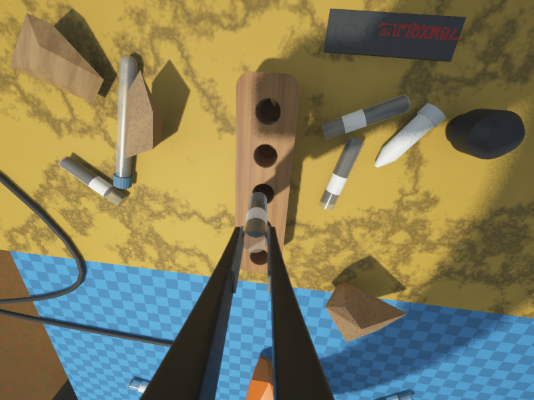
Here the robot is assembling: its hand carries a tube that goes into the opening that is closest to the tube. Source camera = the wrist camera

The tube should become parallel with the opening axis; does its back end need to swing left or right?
left
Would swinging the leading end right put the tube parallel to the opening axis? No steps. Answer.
yes
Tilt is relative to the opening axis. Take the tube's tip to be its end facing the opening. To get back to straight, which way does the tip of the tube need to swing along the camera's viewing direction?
Toward the camera
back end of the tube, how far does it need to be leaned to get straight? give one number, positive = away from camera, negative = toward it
+4°
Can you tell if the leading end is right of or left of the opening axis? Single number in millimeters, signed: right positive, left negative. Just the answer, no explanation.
-2
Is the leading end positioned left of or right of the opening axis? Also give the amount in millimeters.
2 mm left
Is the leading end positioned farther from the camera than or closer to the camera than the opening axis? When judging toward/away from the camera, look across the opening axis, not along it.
farther
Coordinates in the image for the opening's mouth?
(263,194)
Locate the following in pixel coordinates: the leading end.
(258,199)
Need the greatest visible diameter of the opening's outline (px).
22
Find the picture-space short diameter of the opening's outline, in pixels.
20
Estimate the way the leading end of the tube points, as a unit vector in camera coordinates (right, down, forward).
[0.00, -0.36, 0.93]
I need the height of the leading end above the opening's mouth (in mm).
3
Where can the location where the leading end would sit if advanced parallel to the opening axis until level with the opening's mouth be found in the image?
(259,197)
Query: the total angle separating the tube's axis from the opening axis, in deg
7
